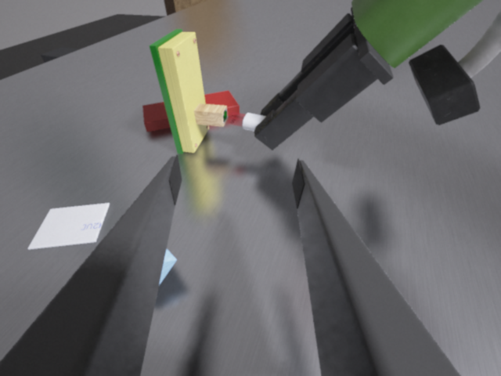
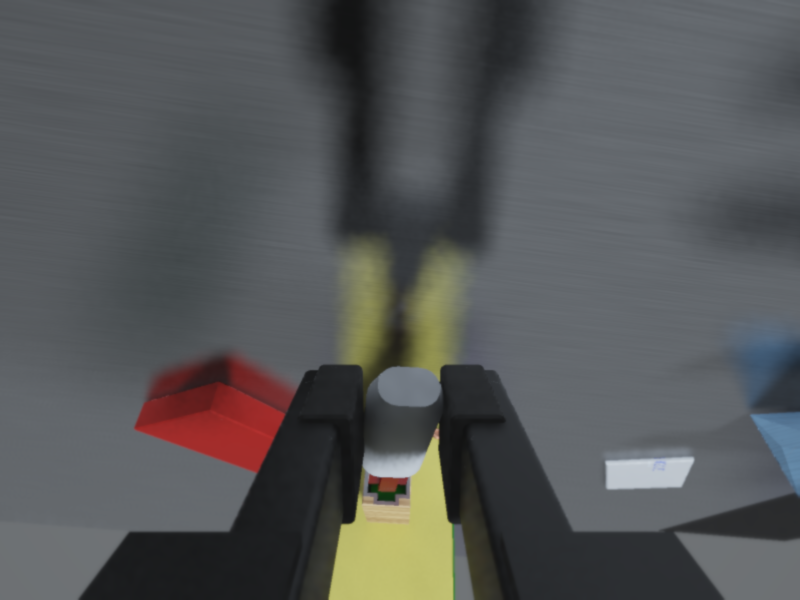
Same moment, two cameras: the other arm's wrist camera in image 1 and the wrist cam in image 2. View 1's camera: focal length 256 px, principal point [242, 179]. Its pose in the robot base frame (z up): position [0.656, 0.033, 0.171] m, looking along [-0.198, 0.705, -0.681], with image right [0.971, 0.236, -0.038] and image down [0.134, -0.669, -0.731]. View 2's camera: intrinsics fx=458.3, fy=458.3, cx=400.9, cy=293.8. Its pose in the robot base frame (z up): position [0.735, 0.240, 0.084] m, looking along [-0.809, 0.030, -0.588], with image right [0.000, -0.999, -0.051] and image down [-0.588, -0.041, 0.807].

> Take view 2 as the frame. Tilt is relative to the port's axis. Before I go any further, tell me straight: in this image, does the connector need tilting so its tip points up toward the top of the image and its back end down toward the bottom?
Yes

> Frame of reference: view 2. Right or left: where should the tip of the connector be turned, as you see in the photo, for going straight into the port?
right

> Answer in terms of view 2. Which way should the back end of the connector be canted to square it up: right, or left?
It should be canted left.

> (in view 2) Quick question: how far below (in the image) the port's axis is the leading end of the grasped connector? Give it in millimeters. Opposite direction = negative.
-1.2

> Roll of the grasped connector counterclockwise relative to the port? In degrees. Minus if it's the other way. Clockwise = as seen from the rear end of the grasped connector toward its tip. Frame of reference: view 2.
3

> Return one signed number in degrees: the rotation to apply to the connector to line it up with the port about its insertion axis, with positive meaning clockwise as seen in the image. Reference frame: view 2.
3

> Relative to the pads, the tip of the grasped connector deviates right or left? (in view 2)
Left
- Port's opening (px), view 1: [225, 116]
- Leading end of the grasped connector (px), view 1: [230, 117]
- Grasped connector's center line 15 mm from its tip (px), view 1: [245, 120]
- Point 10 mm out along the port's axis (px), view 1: [235, 117]
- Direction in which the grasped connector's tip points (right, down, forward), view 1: [-0.94, -0.25, 0.23]
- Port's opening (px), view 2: [387, 481]
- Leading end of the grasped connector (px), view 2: [387, 473]
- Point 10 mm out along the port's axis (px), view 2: [386, 473]
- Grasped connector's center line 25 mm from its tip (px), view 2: [394, 442]
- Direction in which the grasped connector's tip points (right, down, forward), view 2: [-0.11, 0.63, 0.77]
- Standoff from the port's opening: 5.5 mm
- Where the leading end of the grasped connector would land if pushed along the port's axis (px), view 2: [387, 477]
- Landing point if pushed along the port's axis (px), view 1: [225, 117]
